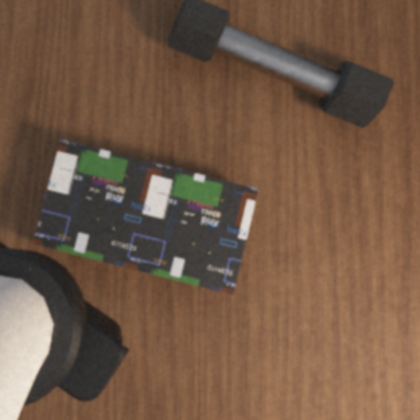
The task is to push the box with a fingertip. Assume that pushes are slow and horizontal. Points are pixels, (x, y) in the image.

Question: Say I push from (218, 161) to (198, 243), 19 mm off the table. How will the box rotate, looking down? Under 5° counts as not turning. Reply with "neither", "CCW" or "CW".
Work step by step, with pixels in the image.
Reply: In the image, it goes mostly down.
The center of mass is at (144, 218).
The push's line passes right of the center of mass.
Pushing down, right of the center of mass, turns it clockwise.
Answer: CW
